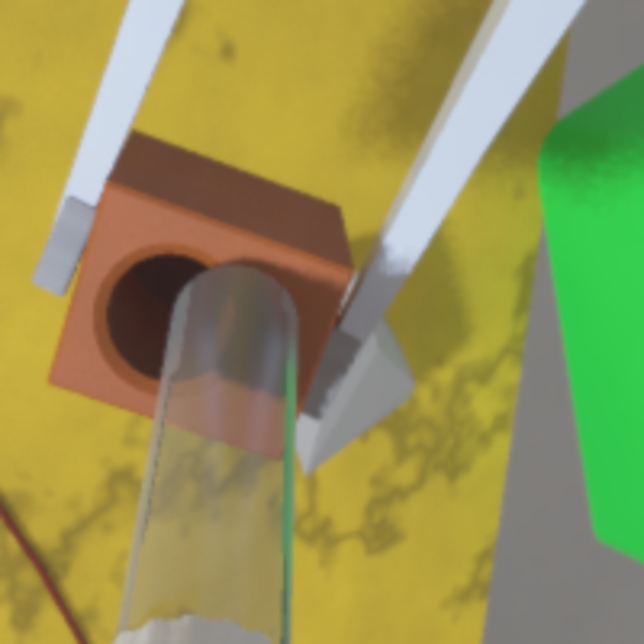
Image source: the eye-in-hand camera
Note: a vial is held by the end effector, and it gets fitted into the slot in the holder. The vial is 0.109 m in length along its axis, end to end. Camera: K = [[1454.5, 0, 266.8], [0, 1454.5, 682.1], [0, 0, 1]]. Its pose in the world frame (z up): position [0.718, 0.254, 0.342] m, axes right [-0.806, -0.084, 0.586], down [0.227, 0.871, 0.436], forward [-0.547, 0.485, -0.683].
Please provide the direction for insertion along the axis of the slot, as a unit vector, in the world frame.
[-0.59, 0.00, -0.81]
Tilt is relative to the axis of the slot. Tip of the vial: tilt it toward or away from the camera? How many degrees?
Away, 9.6°
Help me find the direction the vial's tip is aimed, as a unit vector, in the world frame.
[-0.59, -0.17, -0.79]
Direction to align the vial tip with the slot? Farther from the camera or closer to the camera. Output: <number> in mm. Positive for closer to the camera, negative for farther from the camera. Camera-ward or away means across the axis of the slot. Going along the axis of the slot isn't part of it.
-2.1
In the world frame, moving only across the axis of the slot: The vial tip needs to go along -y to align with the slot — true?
No
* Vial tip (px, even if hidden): (235, 322)
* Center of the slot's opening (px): (170, 322)
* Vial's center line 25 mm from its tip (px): (228, 397)
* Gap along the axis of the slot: 1.6 mm
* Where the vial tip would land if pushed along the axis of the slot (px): (235, 320)
